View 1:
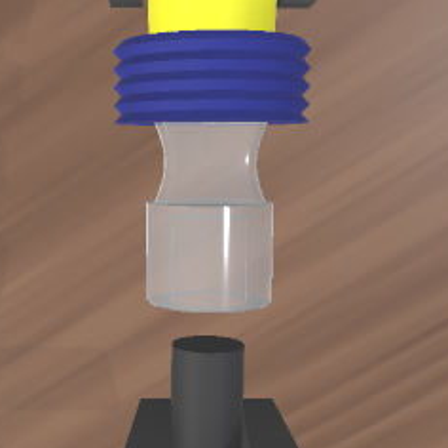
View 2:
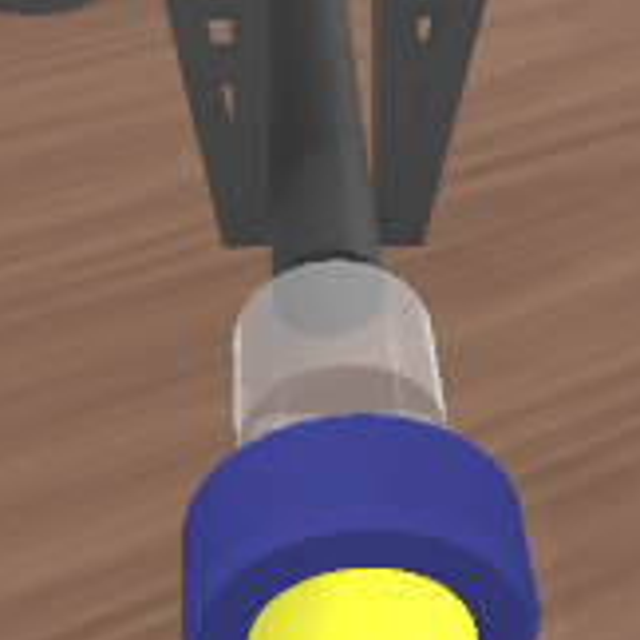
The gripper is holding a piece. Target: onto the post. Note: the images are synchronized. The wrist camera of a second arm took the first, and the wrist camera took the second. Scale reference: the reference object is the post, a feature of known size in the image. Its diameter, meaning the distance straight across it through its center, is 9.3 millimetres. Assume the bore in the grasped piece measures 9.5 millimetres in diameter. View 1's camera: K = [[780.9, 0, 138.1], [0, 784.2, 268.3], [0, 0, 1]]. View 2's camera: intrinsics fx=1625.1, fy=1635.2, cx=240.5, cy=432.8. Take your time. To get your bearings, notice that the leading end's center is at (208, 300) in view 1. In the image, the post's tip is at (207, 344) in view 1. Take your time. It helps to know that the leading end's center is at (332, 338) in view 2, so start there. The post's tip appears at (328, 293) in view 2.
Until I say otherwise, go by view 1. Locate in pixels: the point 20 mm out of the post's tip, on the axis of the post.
(210, 186)
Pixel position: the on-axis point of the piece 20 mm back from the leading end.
(210, 140)
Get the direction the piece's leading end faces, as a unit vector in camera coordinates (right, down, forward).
[0.00, 0.99, 0.15]
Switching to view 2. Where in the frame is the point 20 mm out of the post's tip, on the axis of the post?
(343, 463)
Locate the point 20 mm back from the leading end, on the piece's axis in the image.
(349, 518)
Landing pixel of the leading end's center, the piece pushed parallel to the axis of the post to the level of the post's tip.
(328, 294)
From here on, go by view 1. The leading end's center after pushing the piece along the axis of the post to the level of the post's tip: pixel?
(207, 343)
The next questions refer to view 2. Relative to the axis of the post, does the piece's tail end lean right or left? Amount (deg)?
0°
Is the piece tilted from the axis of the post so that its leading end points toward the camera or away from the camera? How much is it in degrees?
0°
